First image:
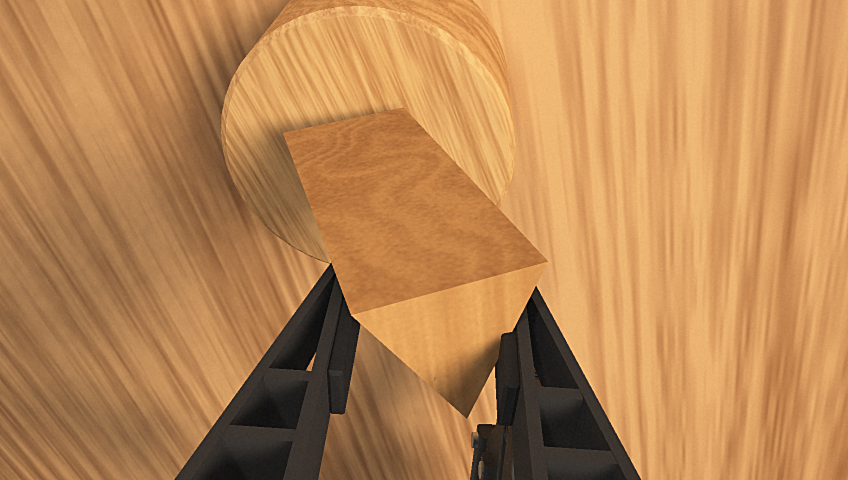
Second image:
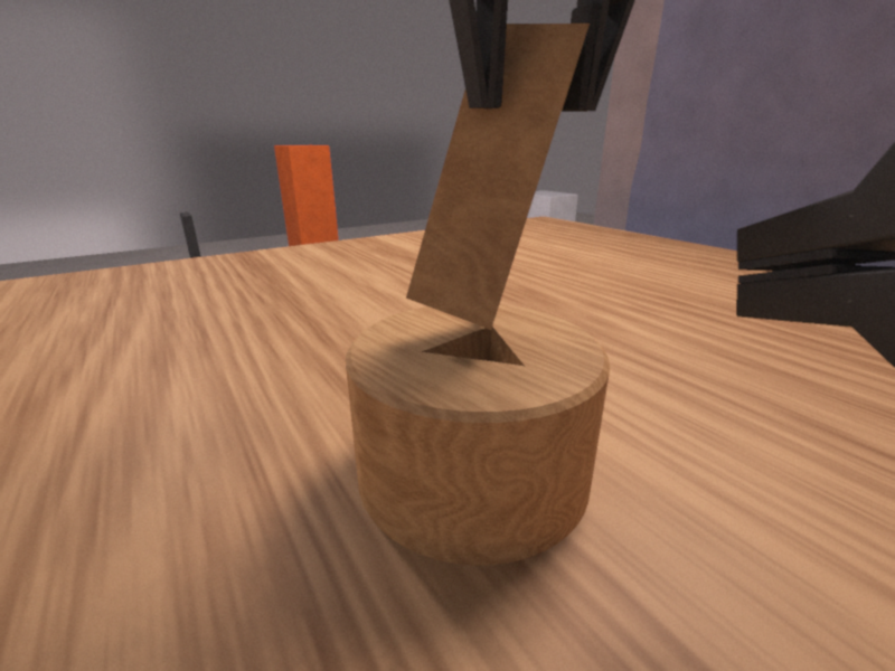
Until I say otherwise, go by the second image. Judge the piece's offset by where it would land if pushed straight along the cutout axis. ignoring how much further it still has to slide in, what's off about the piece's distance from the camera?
it's too far

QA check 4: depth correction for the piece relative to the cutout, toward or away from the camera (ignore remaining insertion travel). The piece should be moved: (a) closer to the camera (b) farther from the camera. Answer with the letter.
a

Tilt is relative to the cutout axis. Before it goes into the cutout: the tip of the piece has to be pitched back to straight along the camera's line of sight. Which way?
Away from the lens

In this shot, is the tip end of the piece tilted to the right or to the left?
It's tilted to the left.

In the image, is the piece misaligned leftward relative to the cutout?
Yes
